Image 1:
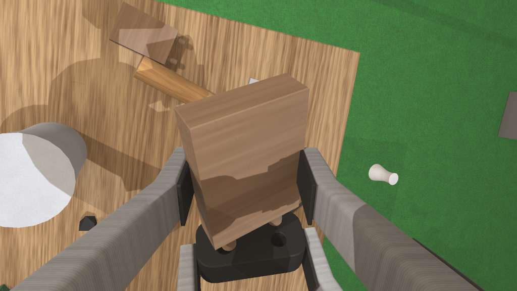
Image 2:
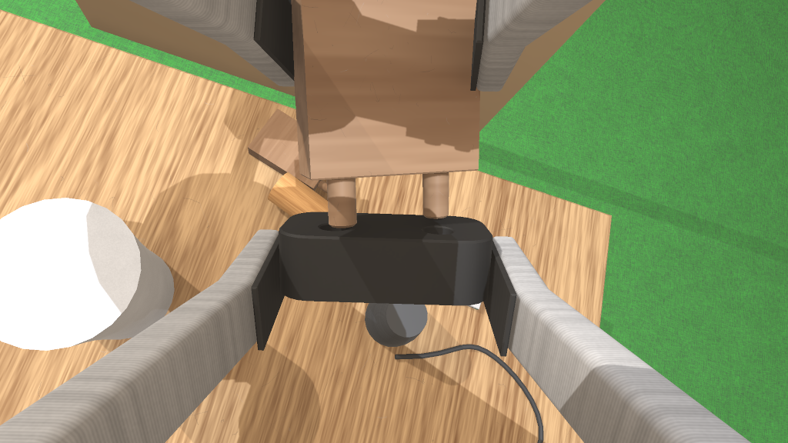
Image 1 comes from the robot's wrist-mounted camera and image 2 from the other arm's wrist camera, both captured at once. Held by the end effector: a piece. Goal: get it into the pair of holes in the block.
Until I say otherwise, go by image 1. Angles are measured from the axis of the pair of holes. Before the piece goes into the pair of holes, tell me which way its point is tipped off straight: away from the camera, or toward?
Toward

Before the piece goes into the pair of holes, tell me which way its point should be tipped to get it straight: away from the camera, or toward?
Away

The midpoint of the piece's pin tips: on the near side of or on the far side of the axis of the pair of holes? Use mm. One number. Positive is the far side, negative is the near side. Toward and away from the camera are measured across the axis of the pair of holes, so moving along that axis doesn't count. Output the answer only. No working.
5.1

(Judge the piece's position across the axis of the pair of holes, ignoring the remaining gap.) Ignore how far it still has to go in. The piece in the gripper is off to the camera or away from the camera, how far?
Away from the camera, 5.1 mm.

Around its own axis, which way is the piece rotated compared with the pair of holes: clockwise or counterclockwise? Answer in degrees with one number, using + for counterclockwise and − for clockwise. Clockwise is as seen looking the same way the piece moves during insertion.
21

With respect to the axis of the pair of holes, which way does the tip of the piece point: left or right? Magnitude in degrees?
3° right

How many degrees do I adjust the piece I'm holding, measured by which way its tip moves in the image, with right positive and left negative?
-3°

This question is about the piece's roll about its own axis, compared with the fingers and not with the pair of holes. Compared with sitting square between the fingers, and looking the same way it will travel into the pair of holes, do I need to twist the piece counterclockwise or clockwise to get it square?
clockwise
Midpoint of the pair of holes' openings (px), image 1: (252, 242)
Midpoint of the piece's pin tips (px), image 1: (252, 232)
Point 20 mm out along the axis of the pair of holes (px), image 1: (252, 217)
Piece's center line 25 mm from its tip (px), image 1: (250, 198)
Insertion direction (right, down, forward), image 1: [-0.03, 0.75, 0.66]
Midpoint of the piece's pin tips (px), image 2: (391, 220)
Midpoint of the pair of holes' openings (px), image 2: (386, 228)
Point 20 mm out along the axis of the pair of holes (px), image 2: (389, 147)
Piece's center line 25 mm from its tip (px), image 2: (389, 122)
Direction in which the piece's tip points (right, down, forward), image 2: [0.02, 0.98, 0.20]
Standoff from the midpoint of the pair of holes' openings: 0.7 mm
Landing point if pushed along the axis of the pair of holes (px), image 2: (391, 223)
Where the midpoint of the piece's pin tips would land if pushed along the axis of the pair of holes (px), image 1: (252, 233)

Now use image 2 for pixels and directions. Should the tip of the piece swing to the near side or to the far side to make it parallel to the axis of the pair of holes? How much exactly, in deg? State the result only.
2° to the far side

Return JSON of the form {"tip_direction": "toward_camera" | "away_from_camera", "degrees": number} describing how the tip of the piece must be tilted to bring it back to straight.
{"tip_direction": "away_from_camera", "degrees": 2}
